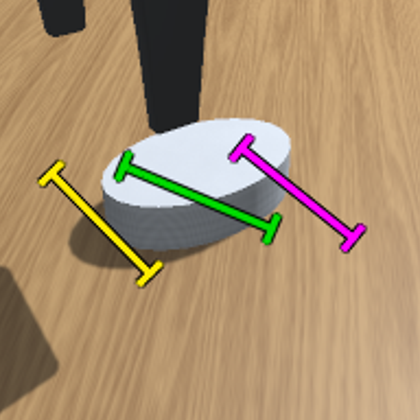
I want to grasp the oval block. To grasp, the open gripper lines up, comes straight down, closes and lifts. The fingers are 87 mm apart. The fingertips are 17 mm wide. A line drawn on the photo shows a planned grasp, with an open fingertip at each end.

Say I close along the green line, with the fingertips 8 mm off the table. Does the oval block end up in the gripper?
Yes
